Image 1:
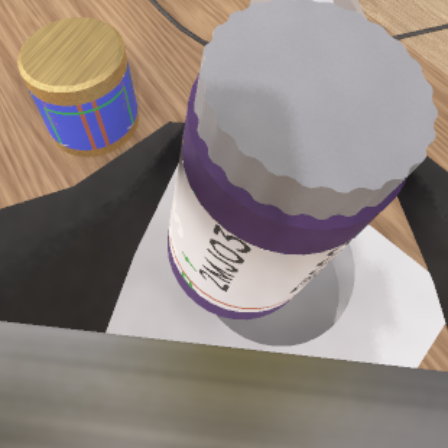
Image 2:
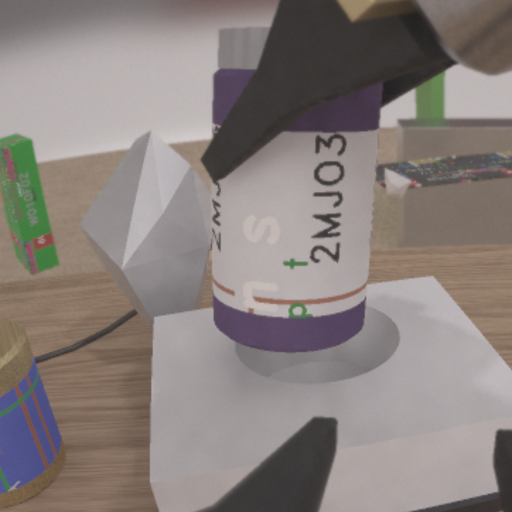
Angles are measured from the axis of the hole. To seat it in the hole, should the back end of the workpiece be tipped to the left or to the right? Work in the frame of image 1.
left
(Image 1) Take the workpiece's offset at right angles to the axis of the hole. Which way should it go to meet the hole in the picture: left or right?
Right
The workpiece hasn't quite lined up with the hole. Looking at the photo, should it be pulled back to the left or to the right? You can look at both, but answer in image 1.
It should be pulled back to the right.
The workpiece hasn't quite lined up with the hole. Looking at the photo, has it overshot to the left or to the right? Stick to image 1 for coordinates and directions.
It has overshot to the left.
